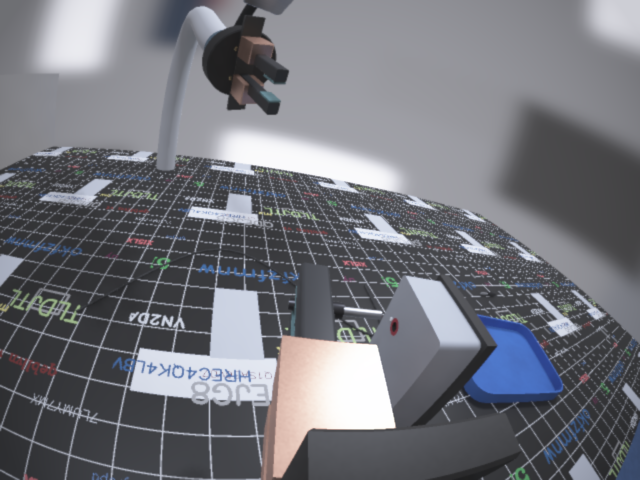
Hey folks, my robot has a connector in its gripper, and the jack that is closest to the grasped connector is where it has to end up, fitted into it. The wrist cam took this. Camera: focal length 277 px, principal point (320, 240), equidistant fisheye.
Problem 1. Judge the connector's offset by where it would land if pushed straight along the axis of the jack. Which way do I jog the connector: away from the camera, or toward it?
toward
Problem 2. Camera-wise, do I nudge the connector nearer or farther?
nearer
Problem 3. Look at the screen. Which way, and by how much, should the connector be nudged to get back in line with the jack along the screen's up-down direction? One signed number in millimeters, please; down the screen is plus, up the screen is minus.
+4 mm
